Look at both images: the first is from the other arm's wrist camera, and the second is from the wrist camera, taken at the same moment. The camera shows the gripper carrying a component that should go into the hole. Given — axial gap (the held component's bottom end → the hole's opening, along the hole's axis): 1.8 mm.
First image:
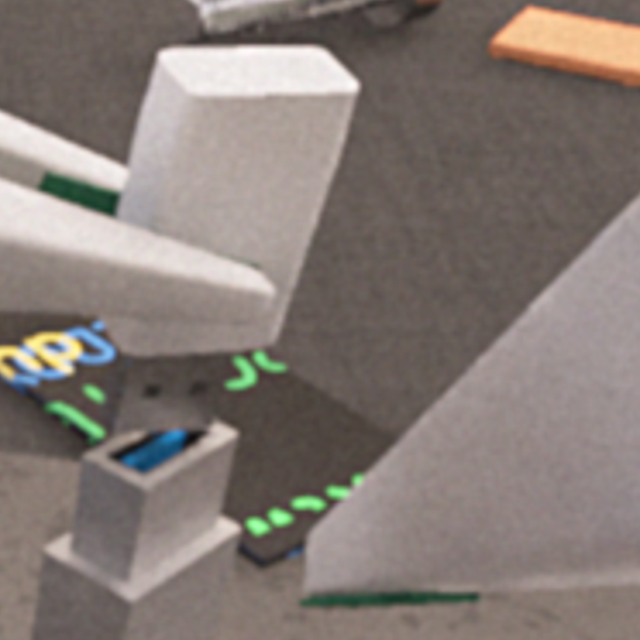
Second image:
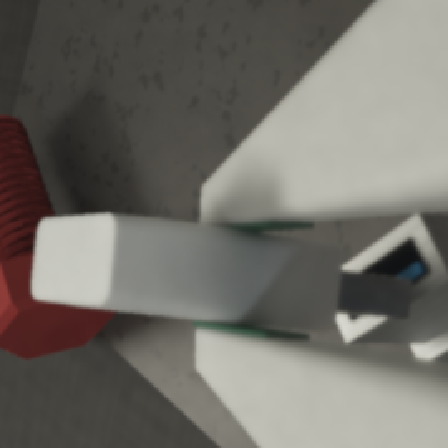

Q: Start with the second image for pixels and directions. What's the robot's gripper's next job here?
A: Swing the component's back end 4 degrees down in the image and 3 degrees towards the camera, pivoting on its leading end. Roll it 31 degrees counterclockwise, as seen from its back end. Shift the component 2.0 mm up in the image. Then slide it straight in.

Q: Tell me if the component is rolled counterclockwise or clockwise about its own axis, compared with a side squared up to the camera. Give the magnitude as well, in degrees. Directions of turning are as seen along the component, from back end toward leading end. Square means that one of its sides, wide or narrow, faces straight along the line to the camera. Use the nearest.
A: 3 degrees counterclockwise

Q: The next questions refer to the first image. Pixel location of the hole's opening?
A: x=161, y=444

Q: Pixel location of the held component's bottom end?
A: x=155, y=420

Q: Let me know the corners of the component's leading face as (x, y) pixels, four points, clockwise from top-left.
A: x=97, y=411, x=199, y=405, x=214, y=429, x=110, y=436

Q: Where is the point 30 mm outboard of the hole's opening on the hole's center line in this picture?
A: x=210, y=185

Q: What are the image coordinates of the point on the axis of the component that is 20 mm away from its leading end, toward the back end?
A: x=202, y=260

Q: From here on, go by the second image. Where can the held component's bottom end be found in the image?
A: x=369, y=297

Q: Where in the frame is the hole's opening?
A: x=380, y=280

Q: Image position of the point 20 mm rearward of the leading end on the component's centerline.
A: x=226, y=278

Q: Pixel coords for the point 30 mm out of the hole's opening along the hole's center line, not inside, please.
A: x=170, y=272

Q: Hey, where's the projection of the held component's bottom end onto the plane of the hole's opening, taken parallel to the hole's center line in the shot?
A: x=381, y=297

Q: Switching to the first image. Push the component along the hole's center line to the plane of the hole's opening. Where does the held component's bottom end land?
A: x=152, y=434

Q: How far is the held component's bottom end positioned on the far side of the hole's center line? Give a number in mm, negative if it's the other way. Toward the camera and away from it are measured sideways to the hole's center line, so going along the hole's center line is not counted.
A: 1.7
